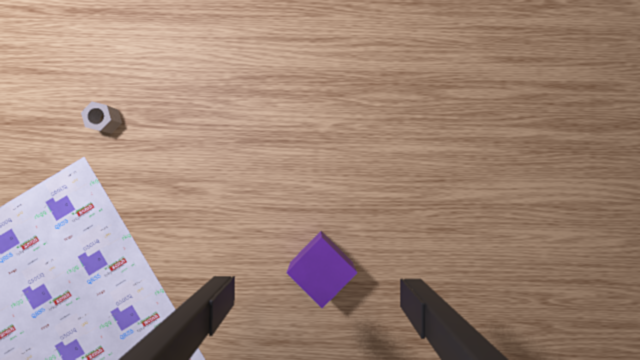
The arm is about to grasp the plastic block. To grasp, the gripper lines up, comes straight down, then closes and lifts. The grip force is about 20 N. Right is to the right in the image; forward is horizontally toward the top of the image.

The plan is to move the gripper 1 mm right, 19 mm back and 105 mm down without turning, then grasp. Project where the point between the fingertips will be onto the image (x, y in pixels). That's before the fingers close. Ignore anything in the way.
[319, 262]

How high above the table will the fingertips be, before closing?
10 mm

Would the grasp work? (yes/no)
yes

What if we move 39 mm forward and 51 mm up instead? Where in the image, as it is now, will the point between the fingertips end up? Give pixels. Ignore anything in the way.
[316, 240]

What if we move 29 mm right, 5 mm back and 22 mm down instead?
[363, 283]
